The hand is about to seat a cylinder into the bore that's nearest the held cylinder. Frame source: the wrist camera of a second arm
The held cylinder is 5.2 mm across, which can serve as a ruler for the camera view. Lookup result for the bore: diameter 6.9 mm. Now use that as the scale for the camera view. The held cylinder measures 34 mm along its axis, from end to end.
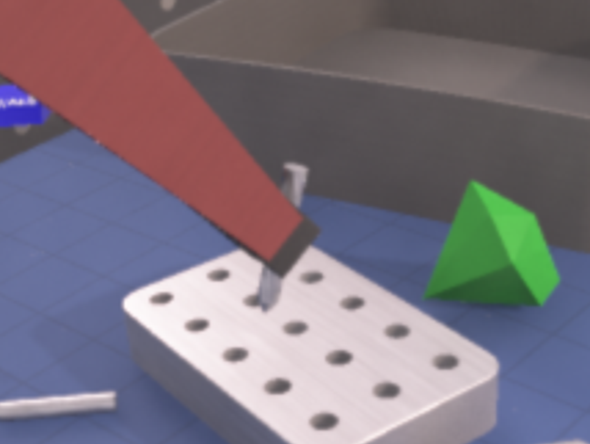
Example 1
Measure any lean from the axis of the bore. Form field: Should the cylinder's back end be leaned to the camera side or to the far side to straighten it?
The back end should be leaned 8° to the camera side.
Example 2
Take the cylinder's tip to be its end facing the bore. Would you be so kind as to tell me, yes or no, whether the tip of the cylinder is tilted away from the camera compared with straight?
No
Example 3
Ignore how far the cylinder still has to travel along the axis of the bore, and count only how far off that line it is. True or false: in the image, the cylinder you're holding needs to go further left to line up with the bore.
False
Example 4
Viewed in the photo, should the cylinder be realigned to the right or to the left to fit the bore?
Right
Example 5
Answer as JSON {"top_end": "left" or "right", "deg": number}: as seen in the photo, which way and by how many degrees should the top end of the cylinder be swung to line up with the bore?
{"top_end": "left", "deg": 16}
